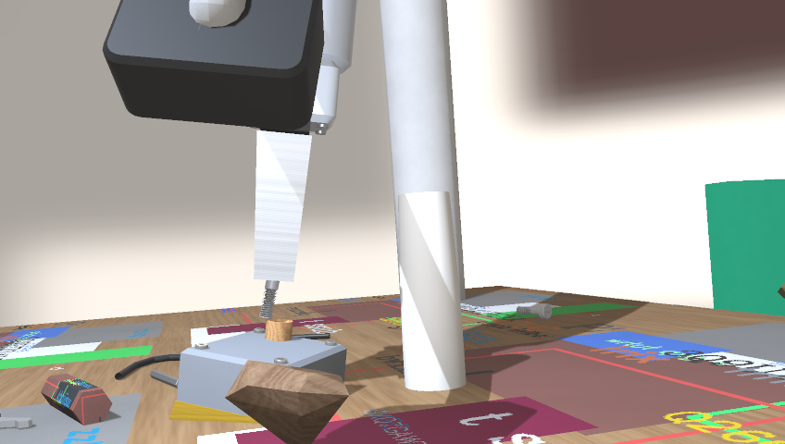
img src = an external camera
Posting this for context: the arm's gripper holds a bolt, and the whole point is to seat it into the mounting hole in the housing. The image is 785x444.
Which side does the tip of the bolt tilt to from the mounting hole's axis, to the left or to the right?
left
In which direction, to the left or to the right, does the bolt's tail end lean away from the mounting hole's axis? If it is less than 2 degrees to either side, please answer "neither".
right
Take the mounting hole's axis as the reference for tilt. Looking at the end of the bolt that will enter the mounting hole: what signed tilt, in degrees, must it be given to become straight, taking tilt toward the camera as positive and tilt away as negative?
-7°
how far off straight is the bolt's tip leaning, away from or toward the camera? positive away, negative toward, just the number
-7°
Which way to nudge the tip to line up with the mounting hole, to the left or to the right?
right
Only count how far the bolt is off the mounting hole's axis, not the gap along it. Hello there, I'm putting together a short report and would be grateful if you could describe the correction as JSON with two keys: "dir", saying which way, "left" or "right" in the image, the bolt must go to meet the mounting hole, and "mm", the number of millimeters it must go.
{"dir": "right", "mm": 6}
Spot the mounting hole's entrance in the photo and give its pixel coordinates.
(279, 320)
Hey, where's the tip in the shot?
(265, 317)
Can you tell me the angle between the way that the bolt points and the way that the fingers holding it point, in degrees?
9 degrees
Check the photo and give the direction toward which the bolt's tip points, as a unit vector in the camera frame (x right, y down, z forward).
[-0.18, 0.98, -0.10]
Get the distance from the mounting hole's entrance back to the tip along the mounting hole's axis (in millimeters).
1 mm
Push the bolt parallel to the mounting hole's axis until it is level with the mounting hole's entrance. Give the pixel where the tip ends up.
(265, 319)
